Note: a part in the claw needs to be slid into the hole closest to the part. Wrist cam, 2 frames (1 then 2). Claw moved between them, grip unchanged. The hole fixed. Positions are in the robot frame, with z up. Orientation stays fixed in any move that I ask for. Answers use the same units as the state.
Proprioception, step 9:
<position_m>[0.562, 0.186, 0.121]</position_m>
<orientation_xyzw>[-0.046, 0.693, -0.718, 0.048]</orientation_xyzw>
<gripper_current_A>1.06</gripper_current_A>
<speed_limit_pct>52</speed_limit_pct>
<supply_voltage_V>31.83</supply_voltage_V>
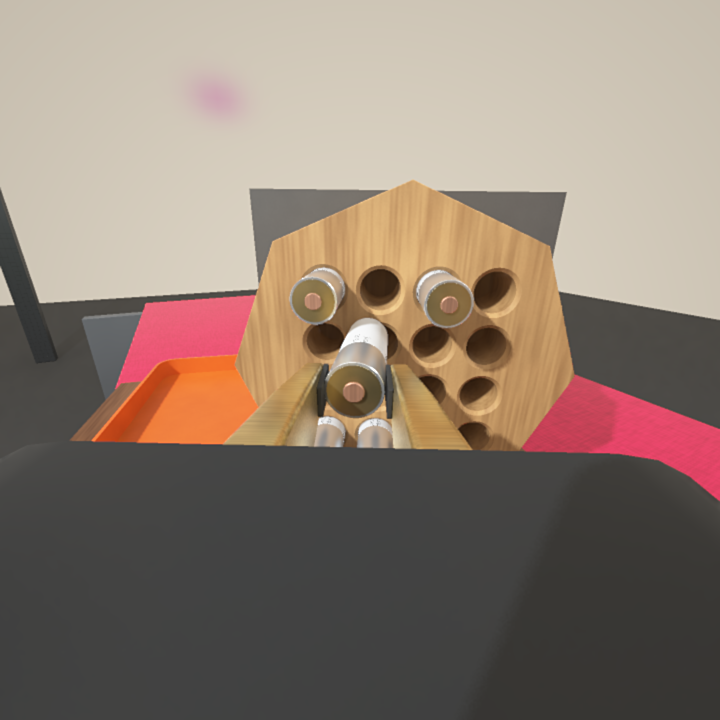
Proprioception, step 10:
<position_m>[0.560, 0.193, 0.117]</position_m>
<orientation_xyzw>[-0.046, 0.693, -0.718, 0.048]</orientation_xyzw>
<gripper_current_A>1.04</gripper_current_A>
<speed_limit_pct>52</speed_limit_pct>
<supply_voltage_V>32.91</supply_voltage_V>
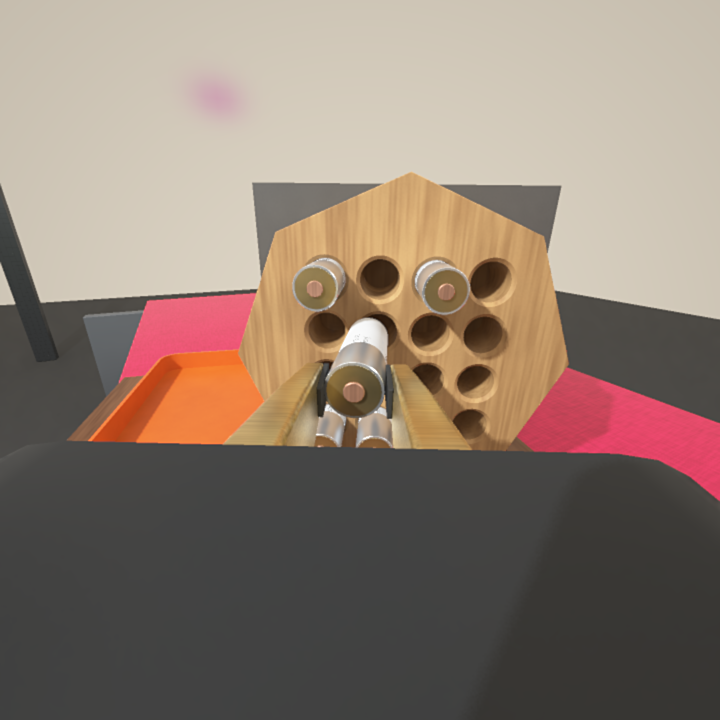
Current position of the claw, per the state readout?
[0.560, 0.193, 0.117]

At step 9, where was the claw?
[0.562, 0.186, 0.121]

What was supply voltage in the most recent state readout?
32.91 V
